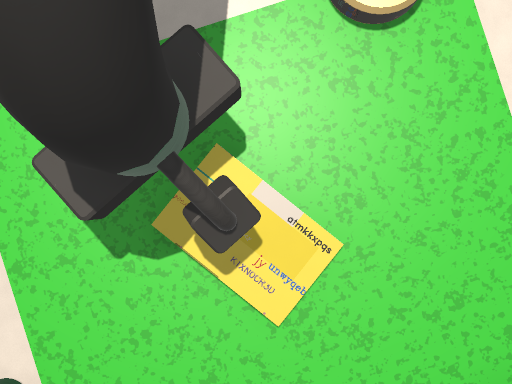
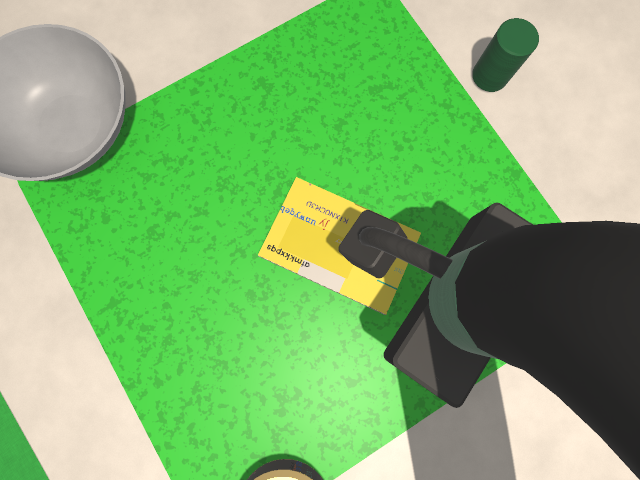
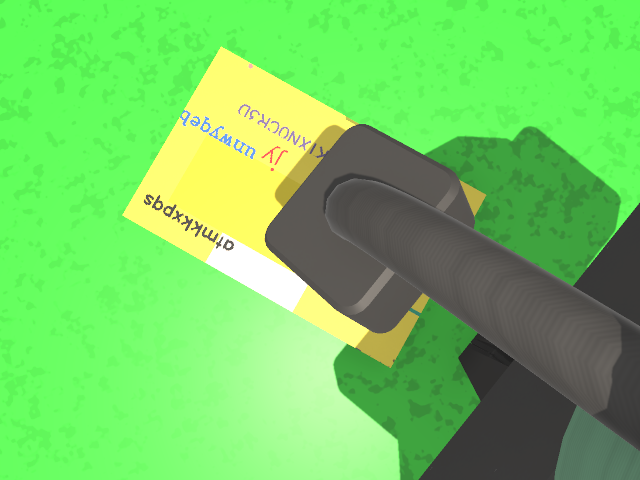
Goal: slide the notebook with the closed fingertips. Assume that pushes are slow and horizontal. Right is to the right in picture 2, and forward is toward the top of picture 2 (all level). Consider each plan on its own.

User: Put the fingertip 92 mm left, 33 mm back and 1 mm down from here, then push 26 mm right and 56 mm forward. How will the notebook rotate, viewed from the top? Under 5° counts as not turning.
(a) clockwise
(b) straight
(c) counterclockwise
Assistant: c

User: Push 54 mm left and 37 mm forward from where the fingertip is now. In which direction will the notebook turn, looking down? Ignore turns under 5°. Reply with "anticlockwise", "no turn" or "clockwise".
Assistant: no turn

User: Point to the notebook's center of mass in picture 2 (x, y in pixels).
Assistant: (339, 244)

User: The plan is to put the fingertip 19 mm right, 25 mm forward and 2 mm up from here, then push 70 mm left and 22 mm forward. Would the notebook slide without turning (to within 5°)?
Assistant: Yes

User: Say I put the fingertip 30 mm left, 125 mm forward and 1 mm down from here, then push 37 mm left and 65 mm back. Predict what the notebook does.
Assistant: It slides, and turns clockwise by about 15° (seen from above).

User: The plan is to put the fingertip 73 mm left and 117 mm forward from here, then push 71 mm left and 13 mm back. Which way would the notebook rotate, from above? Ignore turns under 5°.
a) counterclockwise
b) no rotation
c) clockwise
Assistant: a

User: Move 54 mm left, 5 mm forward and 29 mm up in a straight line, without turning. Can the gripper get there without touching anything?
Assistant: Yes.

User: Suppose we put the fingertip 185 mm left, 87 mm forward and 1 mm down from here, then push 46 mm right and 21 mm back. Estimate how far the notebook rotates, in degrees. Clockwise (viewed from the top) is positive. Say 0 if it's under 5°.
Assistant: 0

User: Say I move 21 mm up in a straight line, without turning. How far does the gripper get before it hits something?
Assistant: All the way
